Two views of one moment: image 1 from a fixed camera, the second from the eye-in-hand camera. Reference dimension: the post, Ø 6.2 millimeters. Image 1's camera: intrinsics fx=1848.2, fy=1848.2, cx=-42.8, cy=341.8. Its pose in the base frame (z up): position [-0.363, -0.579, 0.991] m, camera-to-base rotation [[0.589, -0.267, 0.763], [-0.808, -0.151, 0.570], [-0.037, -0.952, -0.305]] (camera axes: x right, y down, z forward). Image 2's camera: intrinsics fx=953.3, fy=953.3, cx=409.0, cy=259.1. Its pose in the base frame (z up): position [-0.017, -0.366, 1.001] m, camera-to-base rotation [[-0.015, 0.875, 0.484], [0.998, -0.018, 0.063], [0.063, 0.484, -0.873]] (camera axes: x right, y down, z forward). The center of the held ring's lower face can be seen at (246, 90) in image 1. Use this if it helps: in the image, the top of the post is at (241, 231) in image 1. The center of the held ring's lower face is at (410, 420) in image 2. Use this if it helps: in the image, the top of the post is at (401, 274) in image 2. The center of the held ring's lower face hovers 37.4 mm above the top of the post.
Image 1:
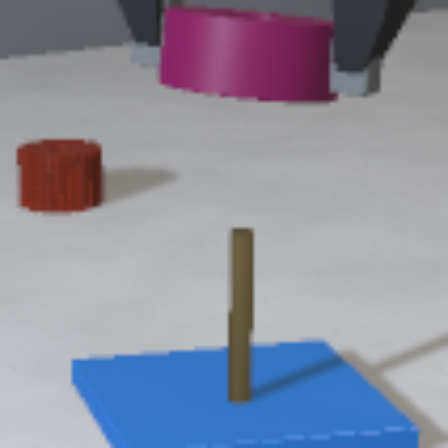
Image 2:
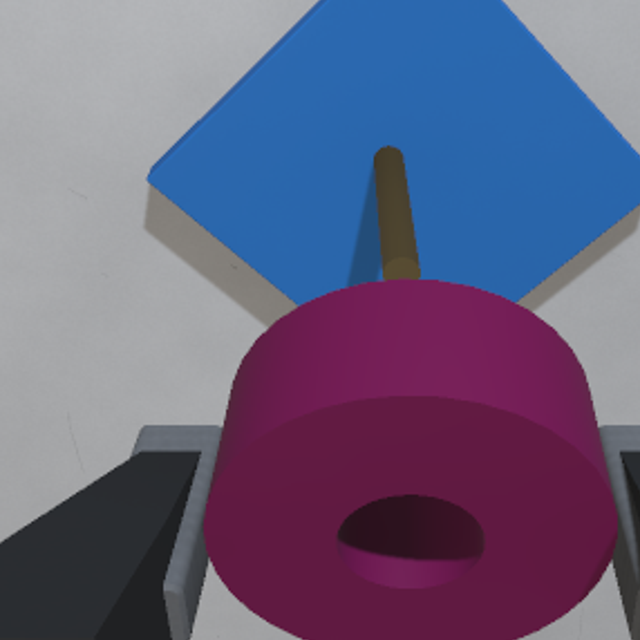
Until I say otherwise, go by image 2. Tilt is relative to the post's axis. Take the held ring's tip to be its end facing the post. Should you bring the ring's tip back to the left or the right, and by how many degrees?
The left, 4°
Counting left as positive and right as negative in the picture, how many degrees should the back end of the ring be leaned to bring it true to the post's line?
-4°
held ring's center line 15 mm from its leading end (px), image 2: (410, 515)
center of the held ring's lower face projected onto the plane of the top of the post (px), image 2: (395, 274)
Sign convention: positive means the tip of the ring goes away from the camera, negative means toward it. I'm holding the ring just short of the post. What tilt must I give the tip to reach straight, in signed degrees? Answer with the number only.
7
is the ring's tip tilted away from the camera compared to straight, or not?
no
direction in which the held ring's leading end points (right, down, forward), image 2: [0.00, -0.59, 0.81]
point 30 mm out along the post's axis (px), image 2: (414, 385)
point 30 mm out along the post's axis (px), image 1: (242, 118)
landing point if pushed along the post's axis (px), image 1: (245, 231)
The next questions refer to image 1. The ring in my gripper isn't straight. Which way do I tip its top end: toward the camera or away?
Toward the camera.
